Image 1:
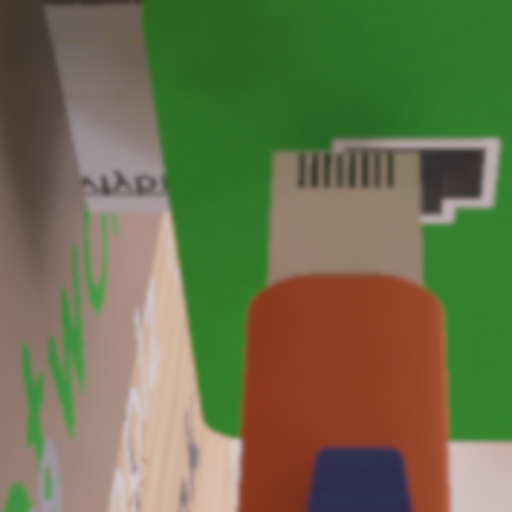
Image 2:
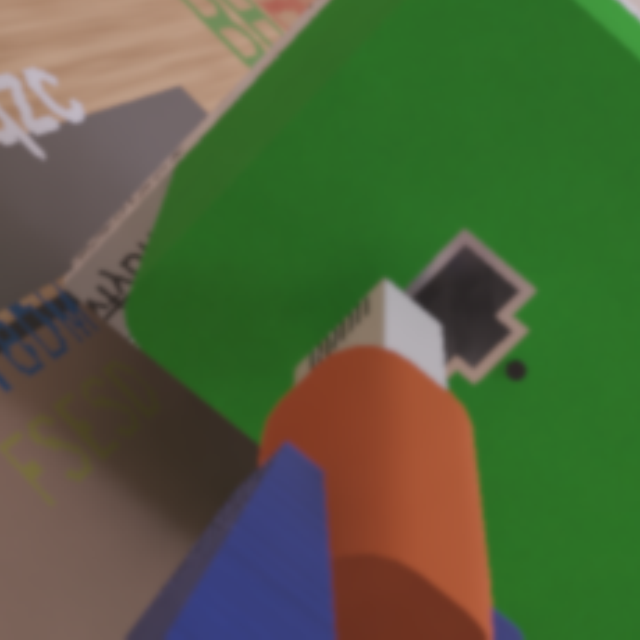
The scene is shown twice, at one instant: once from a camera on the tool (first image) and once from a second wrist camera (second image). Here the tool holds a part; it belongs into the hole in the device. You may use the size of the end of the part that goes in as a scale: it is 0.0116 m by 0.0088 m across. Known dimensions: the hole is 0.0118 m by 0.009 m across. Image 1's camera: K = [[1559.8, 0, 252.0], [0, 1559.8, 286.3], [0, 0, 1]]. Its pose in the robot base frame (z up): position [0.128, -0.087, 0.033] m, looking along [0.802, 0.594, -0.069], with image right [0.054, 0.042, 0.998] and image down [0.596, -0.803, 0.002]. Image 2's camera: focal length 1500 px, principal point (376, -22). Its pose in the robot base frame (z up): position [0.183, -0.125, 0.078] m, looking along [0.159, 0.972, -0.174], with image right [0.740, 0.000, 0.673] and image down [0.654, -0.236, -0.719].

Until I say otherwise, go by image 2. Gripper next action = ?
Shift the part 7.3 mm right and 0.8 mm to the near side. Then slide it straight in.

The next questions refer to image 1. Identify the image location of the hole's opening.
(414, 174)

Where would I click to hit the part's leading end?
(346, 176)

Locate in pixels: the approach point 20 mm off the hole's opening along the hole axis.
(419, 369)

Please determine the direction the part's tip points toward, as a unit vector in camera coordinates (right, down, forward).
[0.04, -0.80, 0.59]

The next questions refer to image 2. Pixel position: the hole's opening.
(448, 312)

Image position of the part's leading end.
(368, 345)

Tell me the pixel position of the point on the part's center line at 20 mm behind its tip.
(366, 472)

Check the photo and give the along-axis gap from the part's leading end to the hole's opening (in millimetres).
4.1

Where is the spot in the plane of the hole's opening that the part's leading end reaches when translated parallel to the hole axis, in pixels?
(368, 324)

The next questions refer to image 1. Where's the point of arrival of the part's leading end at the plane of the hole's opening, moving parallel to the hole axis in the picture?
(346, 138)
